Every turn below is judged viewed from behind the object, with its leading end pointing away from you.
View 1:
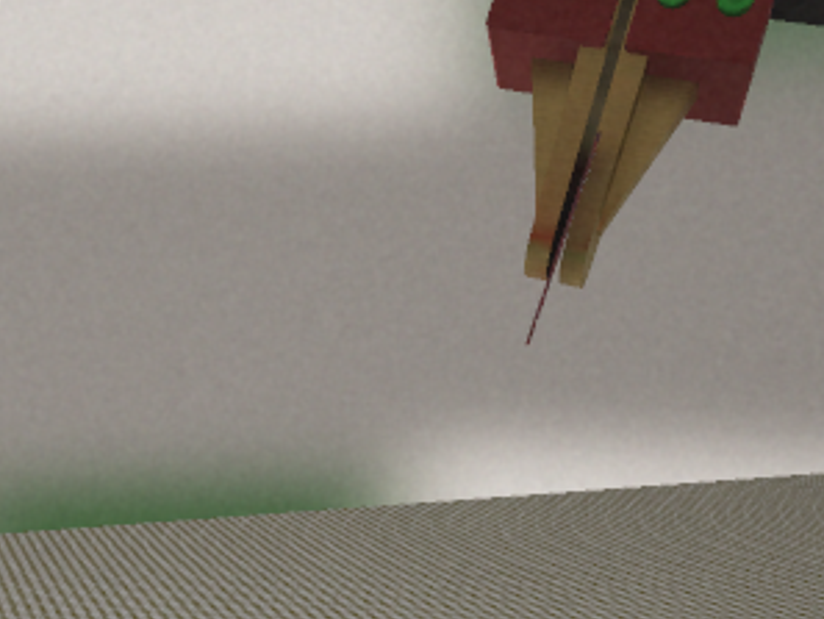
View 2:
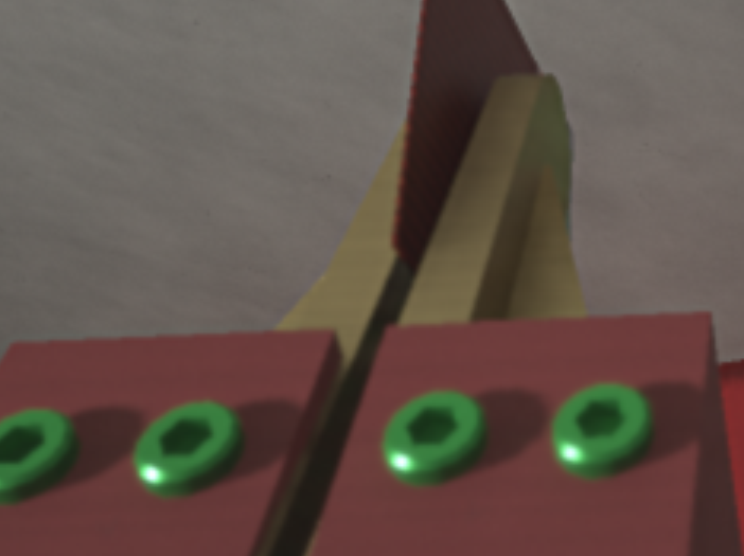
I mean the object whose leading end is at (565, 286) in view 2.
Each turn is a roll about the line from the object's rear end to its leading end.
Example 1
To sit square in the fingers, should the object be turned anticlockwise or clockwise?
clockwise
